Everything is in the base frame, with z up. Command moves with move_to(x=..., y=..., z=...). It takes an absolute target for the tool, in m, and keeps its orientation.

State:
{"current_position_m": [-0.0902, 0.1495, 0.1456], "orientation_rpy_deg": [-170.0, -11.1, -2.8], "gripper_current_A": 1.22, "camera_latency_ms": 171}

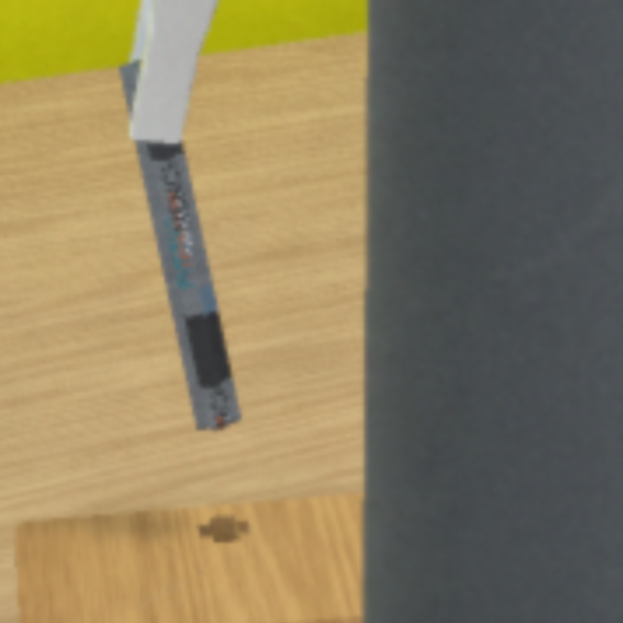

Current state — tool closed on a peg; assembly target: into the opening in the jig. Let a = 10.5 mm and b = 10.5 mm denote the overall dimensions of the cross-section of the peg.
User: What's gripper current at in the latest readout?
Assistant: 1.22 A

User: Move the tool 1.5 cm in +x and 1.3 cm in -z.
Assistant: move_to(x=-0.0752, y=0.1495, z=0.1326)
